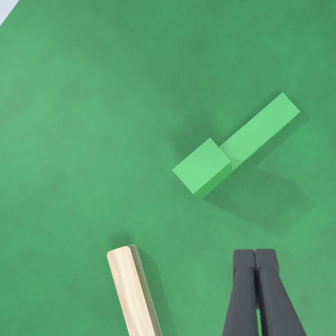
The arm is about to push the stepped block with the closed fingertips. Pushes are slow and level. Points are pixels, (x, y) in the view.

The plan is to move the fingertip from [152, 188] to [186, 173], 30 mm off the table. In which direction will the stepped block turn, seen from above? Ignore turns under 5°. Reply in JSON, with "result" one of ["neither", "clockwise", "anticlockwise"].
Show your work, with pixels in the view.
In the view, it goes mostly right.
The center of mass is at [219, 160].
The push's line passes through the center of mass.
Pushing right, through the center of mass, slides it with almost no turn.
Answer: {"result": "neither"}
